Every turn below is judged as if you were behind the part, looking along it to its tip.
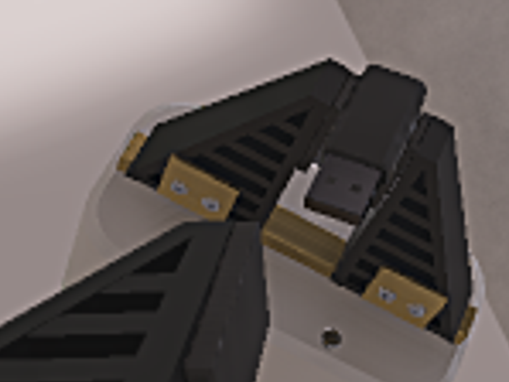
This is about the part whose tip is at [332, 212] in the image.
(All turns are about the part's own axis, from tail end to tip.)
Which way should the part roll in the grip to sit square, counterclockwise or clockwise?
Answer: Counterclockwise
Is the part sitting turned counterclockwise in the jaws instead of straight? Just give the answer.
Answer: No
